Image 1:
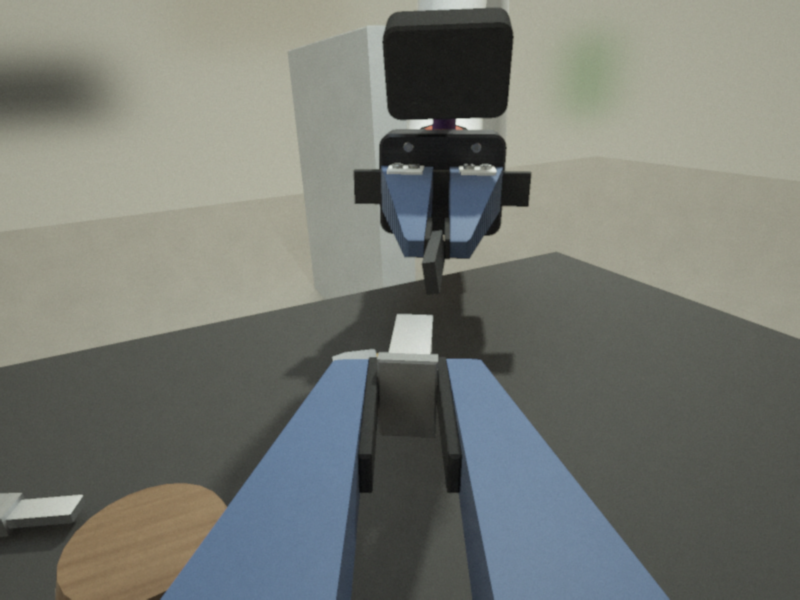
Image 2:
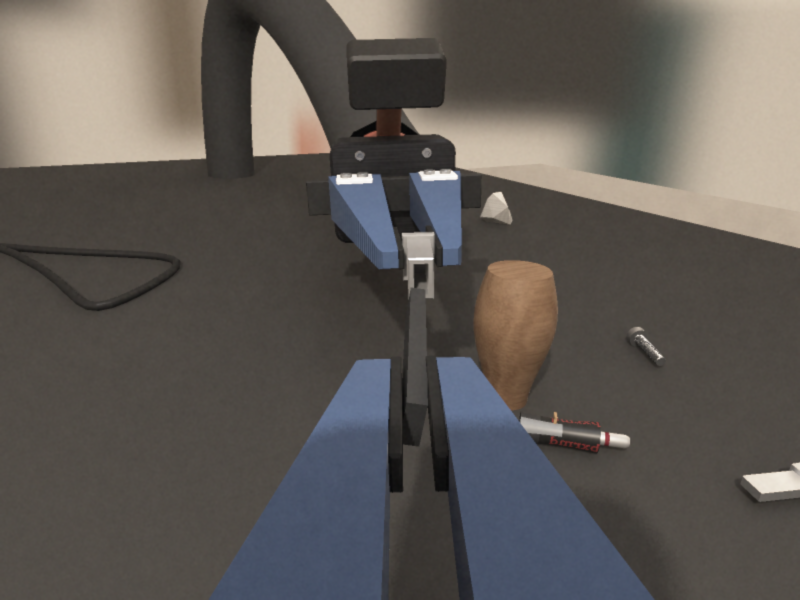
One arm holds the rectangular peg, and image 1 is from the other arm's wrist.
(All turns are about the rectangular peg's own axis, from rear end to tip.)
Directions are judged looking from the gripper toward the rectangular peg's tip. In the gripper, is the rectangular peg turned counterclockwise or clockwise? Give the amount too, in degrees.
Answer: 10° clockwise
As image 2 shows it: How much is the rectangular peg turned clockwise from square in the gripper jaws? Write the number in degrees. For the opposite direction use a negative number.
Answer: 10
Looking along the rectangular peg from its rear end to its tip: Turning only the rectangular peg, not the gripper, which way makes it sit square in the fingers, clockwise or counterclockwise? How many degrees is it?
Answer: 10° counterclockwise
